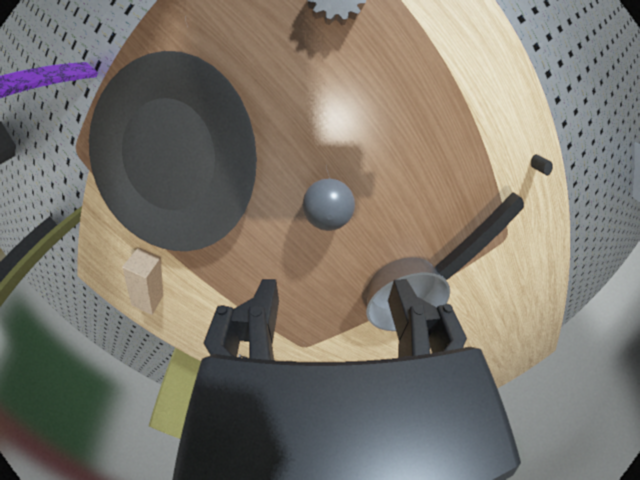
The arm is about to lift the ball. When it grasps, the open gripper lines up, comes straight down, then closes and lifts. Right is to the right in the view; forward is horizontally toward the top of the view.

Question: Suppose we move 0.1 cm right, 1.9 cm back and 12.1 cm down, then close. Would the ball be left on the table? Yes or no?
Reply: No
